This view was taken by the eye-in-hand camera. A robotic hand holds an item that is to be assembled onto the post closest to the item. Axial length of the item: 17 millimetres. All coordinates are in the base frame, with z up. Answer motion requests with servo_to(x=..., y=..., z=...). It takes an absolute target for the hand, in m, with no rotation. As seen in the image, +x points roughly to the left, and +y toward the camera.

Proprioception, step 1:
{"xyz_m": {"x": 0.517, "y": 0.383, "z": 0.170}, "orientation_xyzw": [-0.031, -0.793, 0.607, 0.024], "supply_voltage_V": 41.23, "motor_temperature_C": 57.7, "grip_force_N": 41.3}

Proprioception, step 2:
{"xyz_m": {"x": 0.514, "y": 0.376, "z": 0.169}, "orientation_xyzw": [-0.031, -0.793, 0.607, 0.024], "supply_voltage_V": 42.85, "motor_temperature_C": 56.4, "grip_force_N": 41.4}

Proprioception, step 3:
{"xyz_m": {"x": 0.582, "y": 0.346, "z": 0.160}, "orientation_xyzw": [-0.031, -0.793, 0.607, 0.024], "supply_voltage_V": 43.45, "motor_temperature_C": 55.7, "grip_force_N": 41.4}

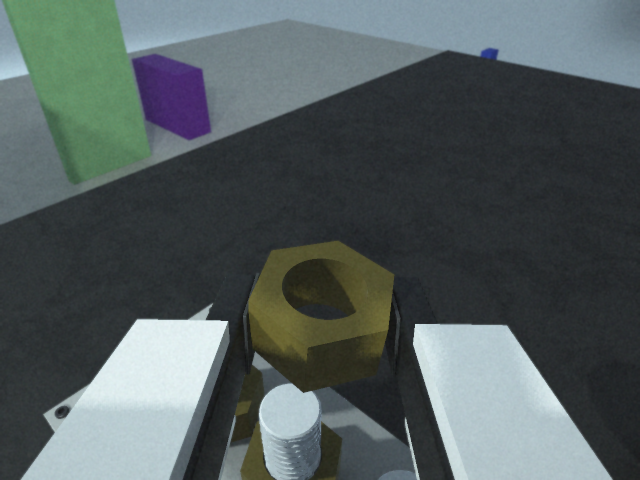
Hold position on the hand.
servo_to(x=0.582, y=0.346, z=0.160)

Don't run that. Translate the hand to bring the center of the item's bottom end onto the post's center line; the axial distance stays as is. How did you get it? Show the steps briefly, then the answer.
Now at {"x": 0.582, "y": 0.346, "z": 0.160}
Move by {"x": 0.009, "y": -0.001, "z": 0.000}
x: 0.582 + 0.009 = 0.591
y: 0.346 - 0.001 = 0.345
z: 0.160 + 0.000 = 0.160
Answer: servo_to(x=0.591, y=0.345, z=0.160)
